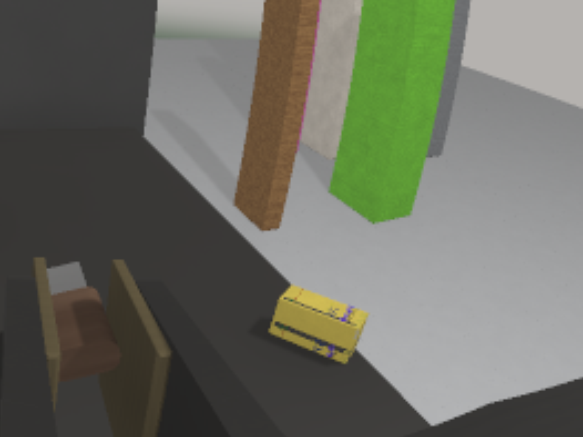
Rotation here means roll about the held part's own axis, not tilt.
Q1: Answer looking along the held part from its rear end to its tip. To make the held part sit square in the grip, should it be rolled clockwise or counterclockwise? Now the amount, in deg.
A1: clockwise, 16 degrees
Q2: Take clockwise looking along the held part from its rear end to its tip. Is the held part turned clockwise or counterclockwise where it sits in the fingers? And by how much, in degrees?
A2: counterclockwise, 16 degrees
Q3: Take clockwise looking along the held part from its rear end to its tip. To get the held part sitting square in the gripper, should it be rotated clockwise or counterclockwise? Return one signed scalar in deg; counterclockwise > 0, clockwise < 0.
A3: -16
